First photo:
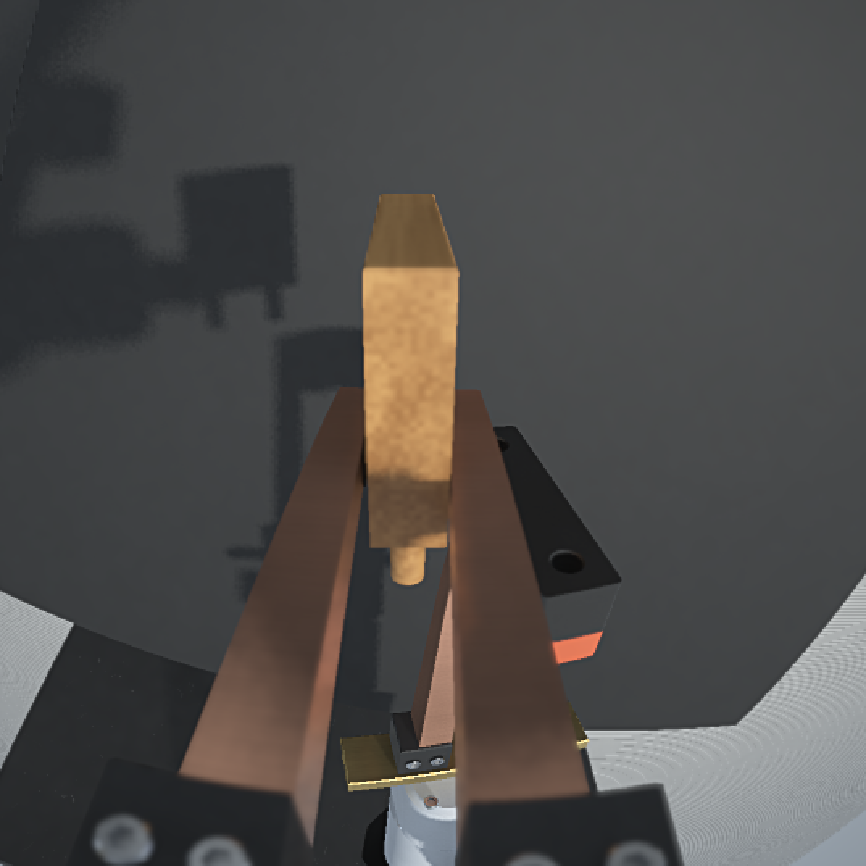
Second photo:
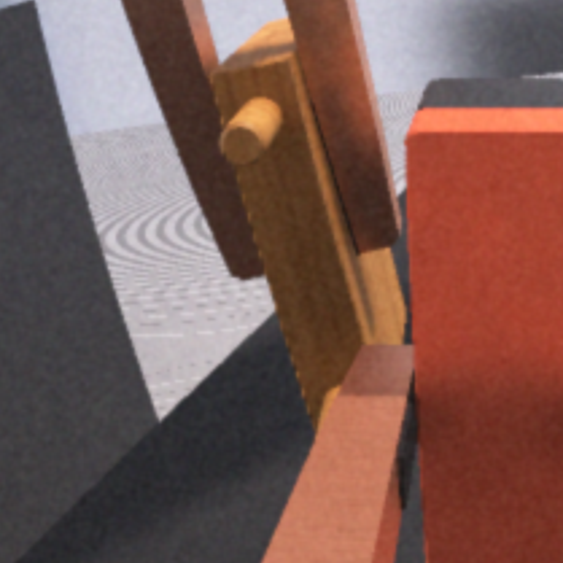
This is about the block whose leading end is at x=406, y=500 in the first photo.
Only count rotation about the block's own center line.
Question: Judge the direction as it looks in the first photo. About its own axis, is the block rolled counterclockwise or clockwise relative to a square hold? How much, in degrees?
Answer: counterclockwise, 2.3 degrees
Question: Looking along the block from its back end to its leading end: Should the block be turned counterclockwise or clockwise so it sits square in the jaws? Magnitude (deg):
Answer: clockwise, 2.3 degrees
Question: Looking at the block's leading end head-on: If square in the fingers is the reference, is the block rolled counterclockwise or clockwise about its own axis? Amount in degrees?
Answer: clockwise, 2.3 degrees
